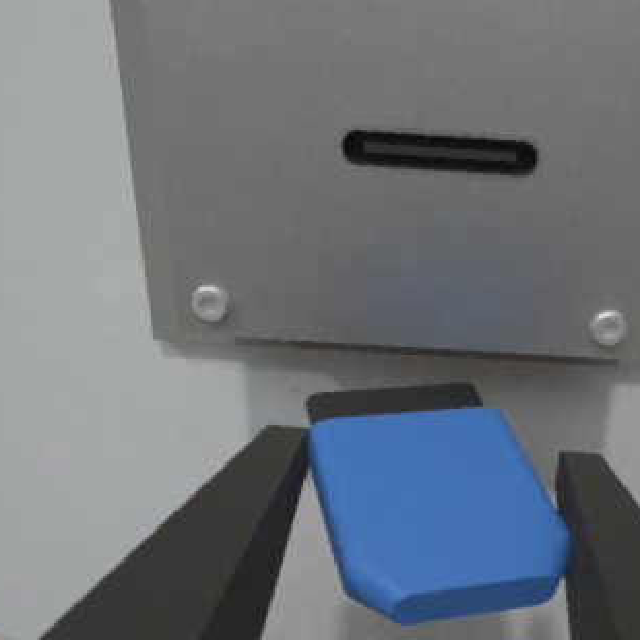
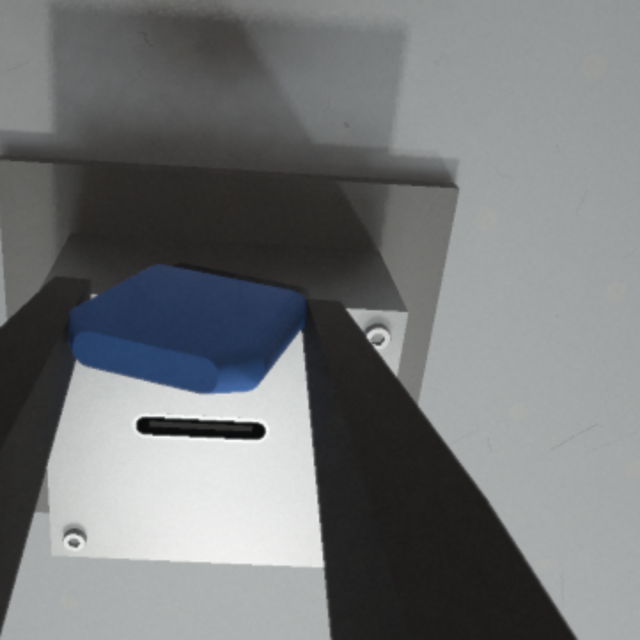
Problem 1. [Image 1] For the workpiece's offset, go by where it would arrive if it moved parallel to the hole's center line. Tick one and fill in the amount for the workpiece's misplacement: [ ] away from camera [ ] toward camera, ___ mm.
Away from camera, 36.1 mm
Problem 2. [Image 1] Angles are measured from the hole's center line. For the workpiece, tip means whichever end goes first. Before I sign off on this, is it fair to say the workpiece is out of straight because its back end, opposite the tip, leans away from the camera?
Yes
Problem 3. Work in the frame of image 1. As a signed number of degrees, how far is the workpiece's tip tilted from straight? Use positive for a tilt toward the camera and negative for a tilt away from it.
+5.2°
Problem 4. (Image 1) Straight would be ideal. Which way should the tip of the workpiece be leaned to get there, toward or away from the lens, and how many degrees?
Away from the lens, 5.2°
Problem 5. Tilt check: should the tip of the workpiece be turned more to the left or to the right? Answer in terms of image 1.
right
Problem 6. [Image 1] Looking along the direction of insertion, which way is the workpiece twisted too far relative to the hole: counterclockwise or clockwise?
clockwise
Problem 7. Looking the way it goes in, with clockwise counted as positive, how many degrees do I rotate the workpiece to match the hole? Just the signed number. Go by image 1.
-2.0
